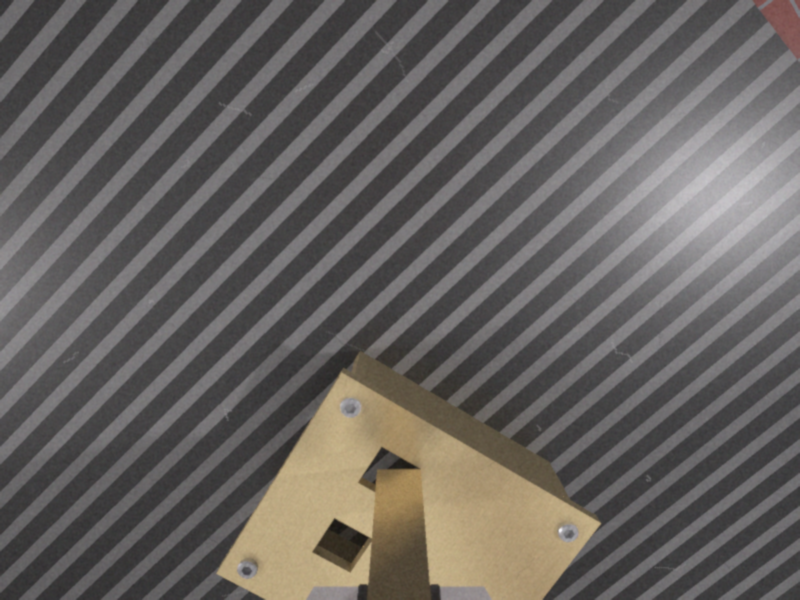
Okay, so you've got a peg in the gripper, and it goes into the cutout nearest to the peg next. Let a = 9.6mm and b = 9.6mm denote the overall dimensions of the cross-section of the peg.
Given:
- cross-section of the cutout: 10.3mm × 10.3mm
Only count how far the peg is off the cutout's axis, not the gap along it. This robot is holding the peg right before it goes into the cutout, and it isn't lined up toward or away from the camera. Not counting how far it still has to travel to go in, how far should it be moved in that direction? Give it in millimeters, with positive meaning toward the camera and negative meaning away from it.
+2 mm
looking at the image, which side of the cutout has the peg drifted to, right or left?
right
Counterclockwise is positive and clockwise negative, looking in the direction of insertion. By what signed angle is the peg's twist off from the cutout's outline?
+32°
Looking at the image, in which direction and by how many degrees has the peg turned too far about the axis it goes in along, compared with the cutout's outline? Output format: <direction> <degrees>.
counterclockwise 32
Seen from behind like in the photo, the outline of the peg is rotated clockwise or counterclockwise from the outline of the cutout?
counterclockwise
